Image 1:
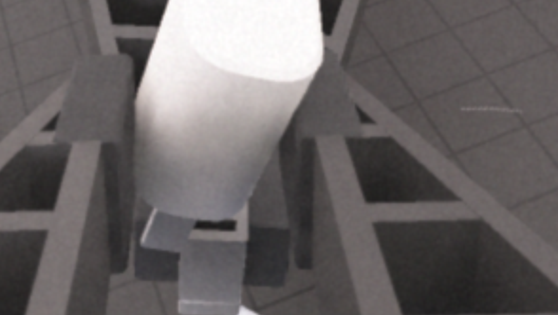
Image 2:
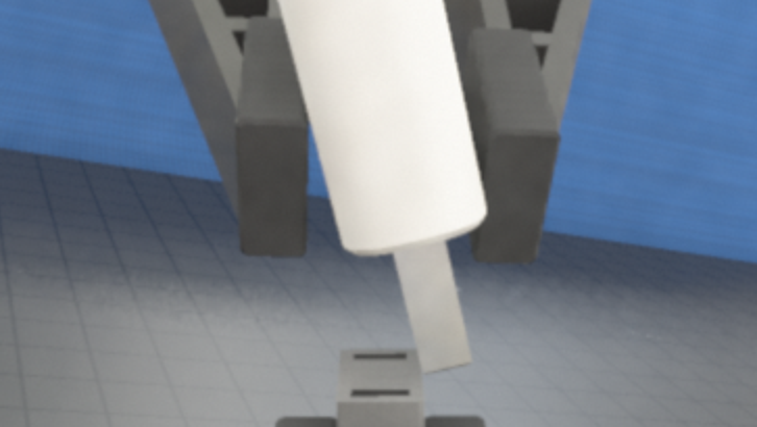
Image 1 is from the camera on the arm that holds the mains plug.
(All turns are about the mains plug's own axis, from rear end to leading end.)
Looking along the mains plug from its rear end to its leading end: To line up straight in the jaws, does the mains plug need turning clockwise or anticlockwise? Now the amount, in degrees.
2 deg anticlockwise
